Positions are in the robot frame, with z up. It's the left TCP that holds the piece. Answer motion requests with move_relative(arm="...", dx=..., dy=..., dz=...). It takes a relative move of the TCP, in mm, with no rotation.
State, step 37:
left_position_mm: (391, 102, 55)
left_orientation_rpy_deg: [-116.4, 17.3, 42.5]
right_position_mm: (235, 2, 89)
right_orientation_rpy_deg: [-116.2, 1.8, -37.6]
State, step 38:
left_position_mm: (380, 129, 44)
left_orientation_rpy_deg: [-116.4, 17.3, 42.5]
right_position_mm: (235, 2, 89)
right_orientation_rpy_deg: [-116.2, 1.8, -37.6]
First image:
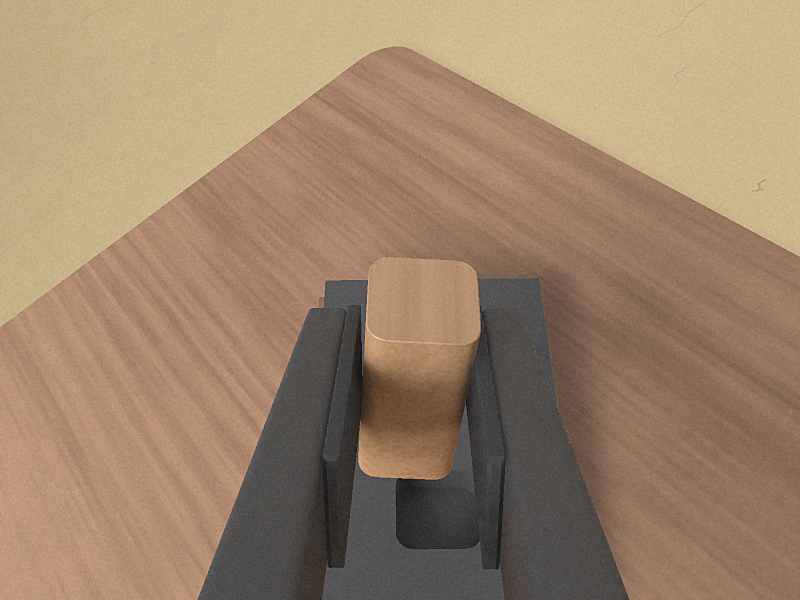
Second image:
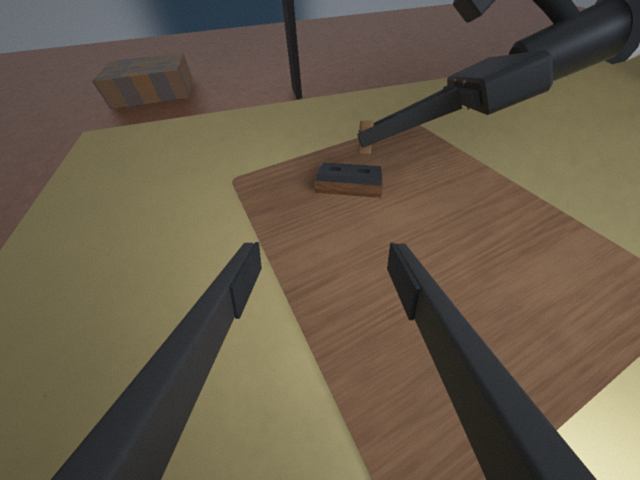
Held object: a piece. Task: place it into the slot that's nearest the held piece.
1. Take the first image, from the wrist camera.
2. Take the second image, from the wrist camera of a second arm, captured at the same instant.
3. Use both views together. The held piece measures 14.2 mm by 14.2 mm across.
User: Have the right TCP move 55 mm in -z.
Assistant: move_relative(arm="right", dx=0, dy=0, dz=-55)

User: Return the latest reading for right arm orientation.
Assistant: [-116.2, 1.8, -37.6]
